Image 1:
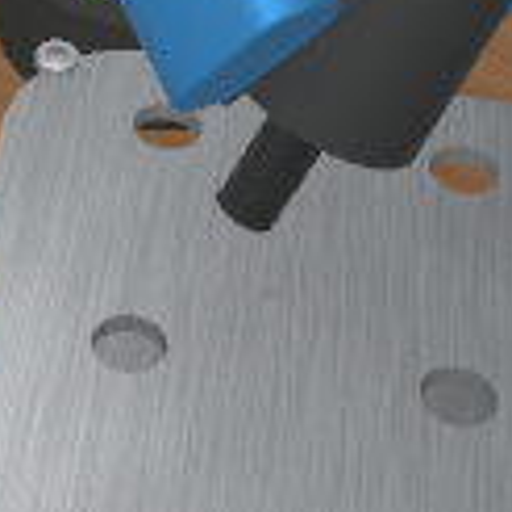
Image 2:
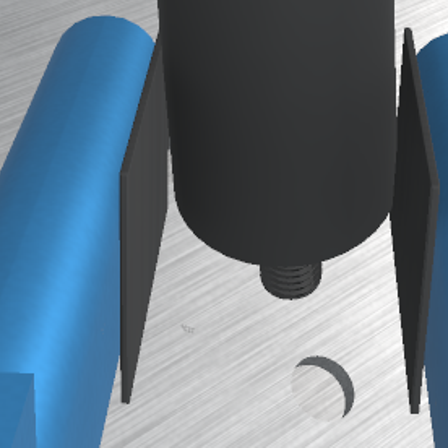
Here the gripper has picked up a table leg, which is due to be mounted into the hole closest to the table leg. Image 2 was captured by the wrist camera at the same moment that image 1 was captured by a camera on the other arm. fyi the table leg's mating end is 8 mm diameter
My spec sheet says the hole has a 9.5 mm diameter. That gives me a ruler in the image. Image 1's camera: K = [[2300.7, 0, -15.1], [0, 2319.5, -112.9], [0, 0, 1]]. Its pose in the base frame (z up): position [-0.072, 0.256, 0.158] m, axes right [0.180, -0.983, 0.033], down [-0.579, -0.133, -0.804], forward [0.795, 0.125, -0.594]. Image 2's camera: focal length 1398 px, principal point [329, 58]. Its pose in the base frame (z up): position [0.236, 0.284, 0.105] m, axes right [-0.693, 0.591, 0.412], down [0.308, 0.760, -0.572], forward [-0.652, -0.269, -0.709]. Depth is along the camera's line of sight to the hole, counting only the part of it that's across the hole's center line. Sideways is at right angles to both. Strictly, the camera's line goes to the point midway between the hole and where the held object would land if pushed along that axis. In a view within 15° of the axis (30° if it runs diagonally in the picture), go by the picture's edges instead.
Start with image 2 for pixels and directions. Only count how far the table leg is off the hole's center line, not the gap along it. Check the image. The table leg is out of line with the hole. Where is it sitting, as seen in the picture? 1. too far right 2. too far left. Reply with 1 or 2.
2

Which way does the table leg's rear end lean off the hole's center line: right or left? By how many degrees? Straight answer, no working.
Left, 25.0°

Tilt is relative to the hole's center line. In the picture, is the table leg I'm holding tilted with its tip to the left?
No
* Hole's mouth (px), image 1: [129, 343]
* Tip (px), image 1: [243, 212]
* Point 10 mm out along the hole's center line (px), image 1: [135, 286]
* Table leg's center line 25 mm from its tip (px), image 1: [348, 51]
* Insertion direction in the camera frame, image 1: [-0.03, 0.80, 0.59]
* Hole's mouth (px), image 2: [322, 388]
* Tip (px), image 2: [291, 276]
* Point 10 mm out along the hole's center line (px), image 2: [353, 357]
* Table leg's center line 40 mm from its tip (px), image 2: [278, 43]
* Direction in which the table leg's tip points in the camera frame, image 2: [0.02, 0.73, 0.68]
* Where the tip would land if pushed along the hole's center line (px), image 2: [237, 339]
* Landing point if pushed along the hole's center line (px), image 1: [228, 319]

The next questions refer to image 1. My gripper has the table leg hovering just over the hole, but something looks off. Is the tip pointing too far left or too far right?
Too far left.
